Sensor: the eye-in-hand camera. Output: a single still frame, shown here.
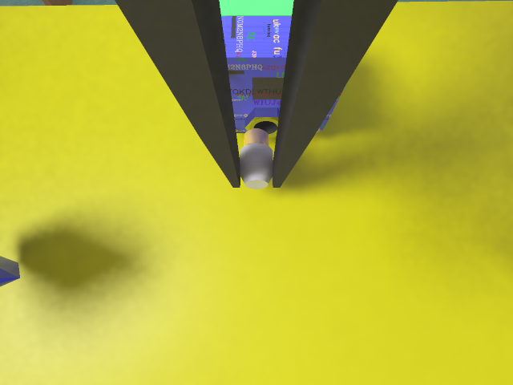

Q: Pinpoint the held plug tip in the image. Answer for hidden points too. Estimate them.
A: [256, 133]
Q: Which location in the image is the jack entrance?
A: [265, 128]
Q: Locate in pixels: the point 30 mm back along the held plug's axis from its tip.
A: [256, 176]
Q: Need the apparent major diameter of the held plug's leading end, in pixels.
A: 17 px
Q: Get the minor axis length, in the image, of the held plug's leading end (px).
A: 11 px
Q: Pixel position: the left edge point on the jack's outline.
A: [253, 128]
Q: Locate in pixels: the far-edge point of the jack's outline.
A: [265, 134]
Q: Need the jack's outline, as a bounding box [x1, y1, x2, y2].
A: [253, 121, 277, 134]
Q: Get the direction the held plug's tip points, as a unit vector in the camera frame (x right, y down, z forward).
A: [-0.01, -0.92, 0.38]
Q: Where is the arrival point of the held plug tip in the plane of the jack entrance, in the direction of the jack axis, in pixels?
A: [256, 123]
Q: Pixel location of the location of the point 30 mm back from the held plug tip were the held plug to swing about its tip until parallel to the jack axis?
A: [256, 178]
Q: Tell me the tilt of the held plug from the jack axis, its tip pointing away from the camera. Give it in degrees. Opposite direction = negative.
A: 5
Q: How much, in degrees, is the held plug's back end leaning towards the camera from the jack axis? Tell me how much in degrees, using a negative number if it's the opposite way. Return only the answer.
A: 5
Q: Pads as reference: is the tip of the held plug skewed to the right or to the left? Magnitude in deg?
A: 0°
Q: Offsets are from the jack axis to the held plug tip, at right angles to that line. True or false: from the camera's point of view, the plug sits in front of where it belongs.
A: True
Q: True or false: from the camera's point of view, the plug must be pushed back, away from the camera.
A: True
